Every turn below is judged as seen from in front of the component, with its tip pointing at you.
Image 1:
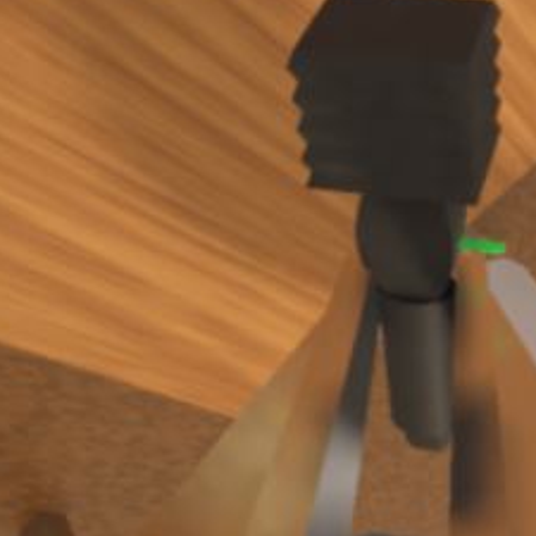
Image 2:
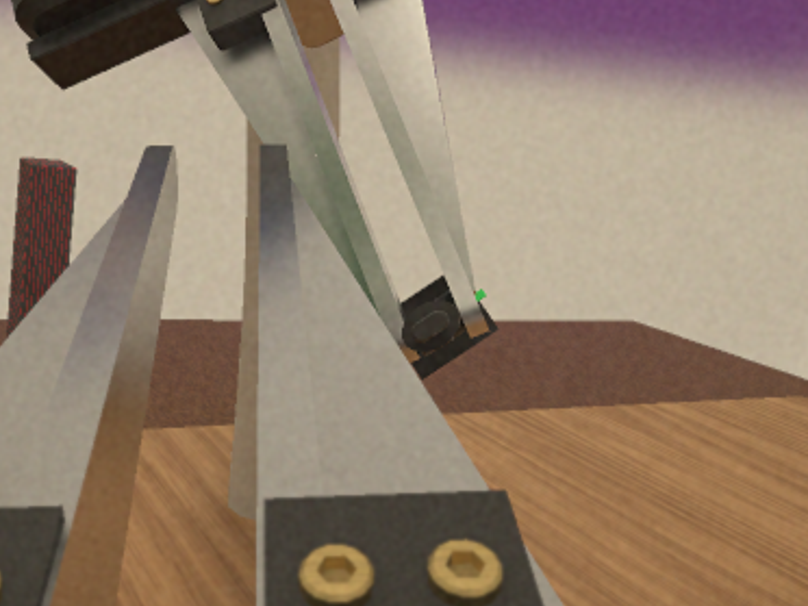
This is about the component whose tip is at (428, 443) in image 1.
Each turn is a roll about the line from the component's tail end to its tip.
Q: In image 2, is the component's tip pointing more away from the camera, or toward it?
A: toward
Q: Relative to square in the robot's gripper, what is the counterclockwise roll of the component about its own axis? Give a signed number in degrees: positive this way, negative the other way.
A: +11.5
